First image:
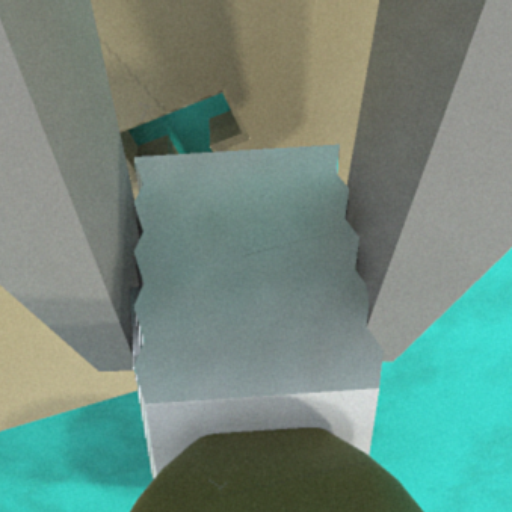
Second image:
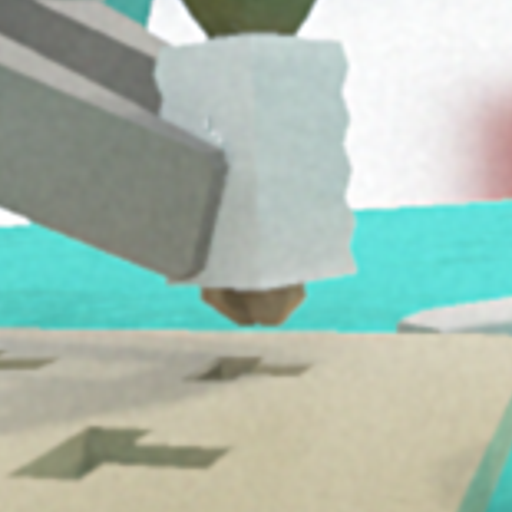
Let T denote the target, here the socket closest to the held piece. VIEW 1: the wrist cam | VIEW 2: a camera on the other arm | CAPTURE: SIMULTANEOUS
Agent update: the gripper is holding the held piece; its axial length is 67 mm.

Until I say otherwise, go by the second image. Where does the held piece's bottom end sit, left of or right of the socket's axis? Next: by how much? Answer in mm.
Right, 2 mm
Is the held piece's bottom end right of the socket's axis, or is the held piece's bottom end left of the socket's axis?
Right
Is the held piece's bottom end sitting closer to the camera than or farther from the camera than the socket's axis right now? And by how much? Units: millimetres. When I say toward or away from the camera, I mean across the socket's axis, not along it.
Farther, 5 mm
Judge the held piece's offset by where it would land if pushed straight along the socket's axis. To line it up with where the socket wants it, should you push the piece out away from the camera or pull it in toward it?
Pull in
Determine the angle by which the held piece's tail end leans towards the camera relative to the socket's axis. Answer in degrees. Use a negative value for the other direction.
-2
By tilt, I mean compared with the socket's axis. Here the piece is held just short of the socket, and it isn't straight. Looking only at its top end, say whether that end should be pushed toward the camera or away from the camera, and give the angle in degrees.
Toward the camera, 2°
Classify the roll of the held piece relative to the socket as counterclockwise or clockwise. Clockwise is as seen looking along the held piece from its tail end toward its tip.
Clockwise
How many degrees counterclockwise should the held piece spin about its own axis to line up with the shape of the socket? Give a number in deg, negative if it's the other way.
+21
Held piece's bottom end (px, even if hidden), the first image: (235, 178)
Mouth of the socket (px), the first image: (192, 164)
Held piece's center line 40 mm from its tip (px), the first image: (264, 473)
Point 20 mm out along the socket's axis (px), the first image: (192, 288)
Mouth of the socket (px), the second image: (252, 369)
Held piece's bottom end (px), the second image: (263, 325)
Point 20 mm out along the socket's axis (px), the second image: (244, 218)
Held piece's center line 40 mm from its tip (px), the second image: (251, 24)
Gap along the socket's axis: 5 mm
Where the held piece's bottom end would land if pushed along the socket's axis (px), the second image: (265, 361)
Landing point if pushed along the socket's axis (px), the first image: (233, 150)
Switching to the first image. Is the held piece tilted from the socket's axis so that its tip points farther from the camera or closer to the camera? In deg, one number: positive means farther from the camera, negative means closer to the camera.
+1
